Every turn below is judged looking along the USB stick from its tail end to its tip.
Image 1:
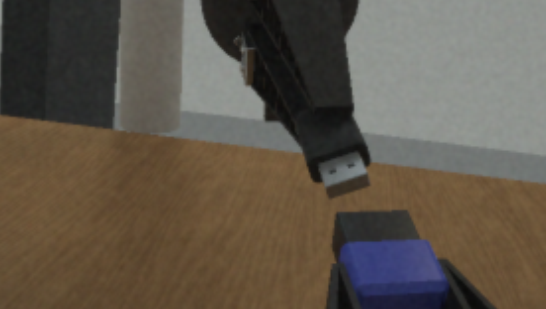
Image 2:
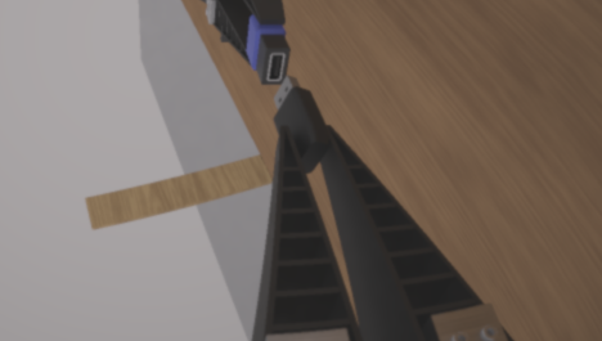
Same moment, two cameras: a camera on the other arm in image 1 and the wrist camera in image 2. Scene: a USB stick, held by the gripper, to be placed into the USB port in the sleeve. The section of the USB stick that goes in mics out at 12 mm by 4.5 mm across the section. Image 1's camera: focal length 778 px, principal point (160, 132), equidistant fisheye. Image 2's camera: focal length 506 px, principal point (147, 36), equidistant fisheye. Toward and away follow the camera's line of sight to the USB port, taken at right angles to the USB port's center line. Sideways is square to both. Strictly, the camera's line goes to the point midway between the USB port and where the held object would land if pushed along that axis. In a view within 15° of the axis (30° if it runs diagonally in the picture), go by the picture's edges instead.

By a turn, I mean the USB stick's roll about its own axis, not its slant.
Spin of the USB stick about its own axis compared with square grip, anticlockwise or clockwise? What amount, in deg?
Clockwise, 20°
